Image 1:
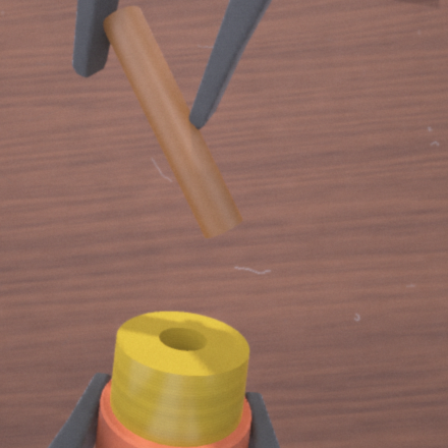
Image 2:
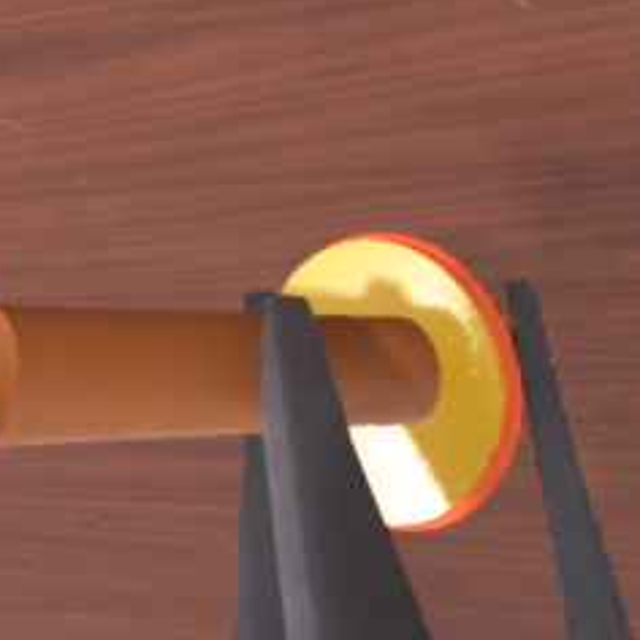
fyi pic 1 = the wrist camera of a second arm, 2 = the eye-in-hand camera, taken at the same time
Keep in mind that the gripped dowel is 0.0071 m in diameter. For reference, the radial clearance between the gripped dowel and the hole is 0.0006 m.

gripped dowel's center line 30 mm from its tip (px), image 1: (145, 68)
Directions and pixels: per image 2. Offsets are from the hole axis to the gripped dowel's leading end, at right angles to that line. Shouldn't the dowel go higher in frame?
No
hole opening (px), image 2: (377, 374)
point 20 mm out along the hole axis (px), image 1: (196, 220)
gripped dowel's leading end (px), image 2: (404, 369)
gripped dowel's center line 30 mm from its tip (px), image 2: (108, 372)
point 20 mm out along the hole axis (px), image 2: (344, 378)
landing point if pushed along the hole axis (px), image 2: (427, 366)
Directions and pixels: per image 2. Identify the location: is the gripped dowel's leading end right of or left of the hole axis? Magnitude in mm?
right, 4.7 mm
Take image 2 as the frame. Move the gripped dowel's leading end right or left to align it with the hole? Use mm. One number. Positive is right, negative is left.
-4.7
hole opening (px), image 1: (183, 338)
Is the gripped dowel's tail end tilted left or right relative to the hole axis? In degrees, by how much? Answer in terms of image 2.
left, 32°
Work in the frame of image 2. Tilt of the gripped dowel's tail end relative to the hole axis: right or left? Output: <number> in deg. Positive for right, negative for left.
-32
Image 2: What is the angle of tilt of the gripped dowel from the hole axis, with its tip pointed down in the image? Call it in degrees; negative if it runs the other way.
0
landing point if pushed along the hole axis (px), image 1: (211, 340)
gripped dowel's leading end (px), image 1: (223, 228)
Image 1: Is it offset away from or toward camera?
Away
